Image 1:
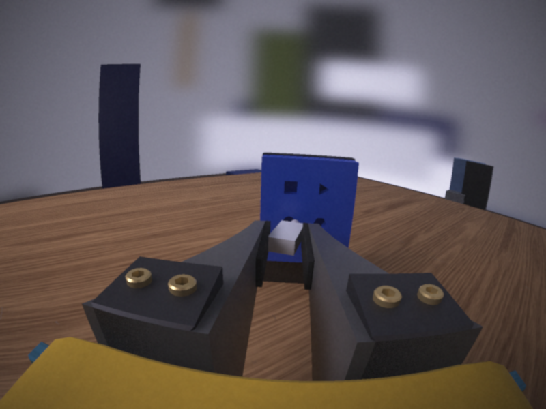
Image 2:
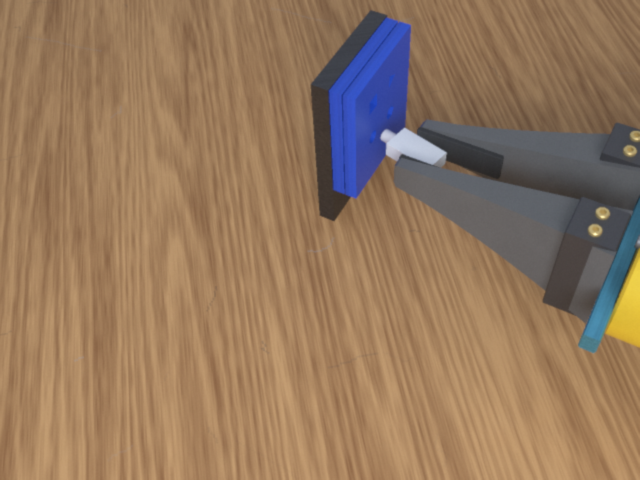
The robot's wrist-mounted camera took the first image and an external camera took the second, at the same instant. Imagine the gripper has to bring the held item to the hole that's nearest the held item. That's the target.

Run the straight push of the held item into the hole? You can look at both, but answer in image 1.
No. Swing the held item's tail end 14° to the right, pivoting on its tip. Move the held item 3 mm to the left. Then guide it straight in.
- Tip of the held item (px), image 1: [295, 224]
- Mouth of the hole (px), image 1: [288, 221]
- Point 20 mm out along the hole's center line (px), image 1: [288, 237]
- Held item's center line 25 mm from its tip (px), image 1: [281, 245]
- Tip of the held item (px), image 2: [384, 134]
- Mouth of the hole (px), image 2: [372, 136]
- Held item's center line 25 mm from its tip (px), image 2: [434, 164]
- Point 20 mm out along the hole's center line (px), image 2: [418, 153]
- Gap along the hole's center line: 4 mm
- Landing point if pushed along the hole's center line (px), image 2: [376, 131]
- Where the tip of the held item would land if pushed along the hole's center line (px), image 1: [295, 222]
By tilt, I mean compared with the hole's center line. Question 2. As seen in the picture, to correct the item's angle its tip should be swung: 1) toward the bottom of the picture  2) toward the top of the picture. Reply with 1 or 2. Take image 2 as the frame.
1
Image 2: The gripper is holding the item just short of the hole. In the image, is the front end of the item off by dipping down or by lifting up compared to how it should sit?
up
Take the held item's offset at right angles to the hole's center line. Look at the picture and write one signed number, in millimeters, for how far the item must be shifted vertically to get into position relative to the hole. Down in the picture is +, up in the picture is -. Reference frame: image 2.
+2 mm
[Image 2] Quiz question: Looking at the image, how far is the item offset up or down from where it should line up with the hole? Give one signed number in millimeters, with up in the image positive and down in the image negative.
+2 mm
